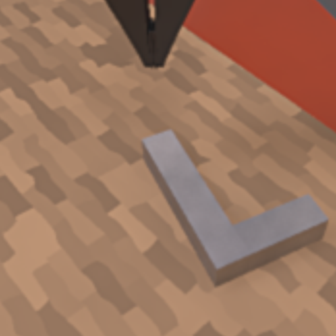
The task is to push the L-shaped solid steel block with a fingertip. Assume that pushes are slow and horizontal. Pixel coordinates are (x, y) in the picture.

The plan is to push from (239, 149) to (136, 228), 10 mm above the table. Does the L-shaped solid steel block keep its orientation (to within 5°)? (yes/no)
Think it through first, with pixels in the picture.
In the picture, it goes mostly left.
The center of mass is at (219, 211).
The push's line passes above the center of mass.
Pushing left, above the center of mass, turns it counterclockwise.
Answer: no
